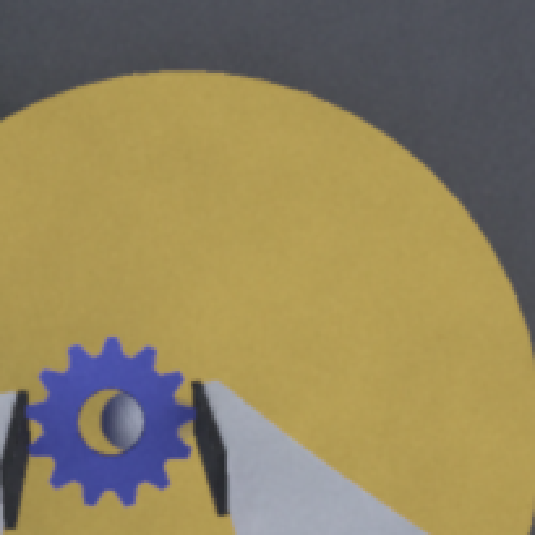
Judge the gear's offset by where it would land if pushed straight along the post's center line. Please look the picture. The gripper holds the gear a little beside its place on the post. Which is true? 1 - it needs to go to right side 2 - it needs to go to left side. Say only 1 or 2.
1
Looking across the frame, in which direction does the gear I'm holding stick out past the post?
To the left.
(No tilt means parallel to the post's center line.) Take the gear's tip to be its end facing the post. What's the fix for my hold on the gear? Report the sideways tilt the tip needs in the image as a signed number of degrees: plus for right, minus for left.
10.0°
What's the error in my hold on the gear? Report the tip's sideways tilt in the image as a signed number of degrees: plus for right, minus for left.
-10.0°
